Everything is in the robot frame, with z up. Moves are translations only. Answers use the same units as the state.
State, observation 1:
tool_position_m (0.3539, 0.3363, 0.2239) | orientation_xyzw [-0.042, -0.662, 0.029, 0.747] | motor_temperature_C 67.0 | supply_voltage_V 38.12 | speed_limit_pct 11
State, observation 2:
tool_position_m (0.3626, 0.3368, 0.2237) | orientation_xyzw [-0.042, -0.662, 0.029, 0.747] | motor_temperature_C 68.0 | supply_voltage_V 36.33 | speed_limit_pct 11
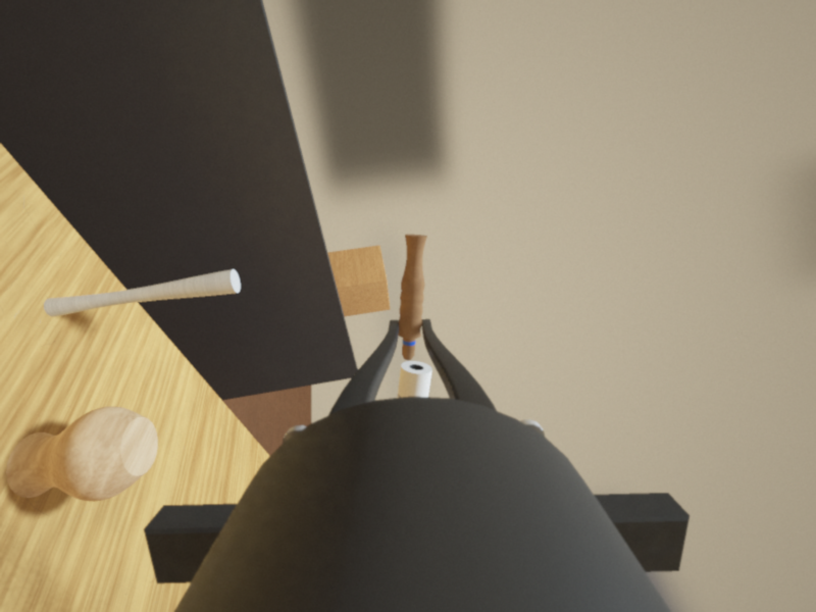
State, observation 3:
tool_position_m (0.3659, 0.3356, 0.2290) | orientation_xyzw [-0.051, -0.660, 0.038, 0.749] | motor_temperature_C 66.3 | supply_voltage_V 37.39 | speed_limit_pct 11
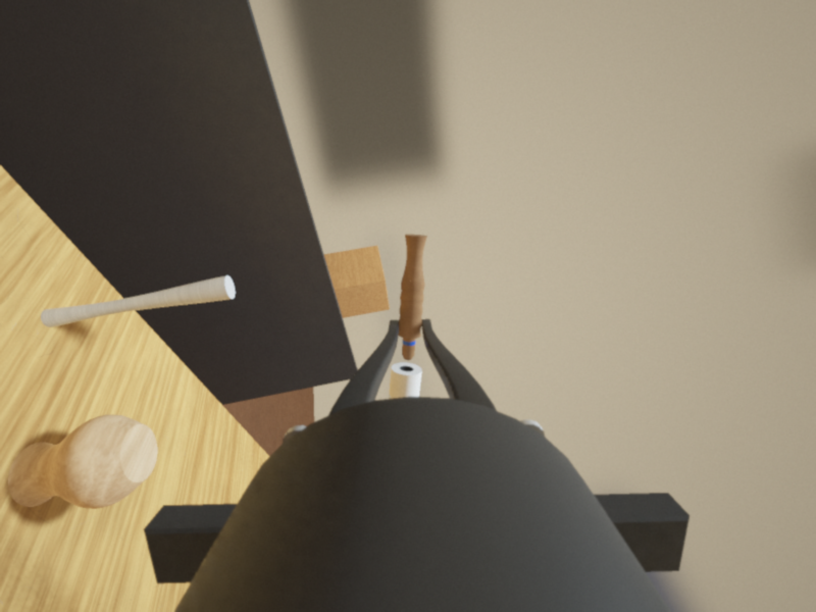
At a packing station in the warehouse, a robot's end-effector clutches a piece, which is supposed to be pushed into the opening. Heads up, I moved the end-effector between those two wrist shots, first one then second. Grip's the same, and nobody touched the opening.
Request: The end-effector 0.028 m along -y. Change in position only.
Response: (0.0000, -0.0280, 0.0000)
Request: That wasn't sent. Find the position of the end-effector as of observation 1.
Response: (0.3539, 0.3363, 0.2239)
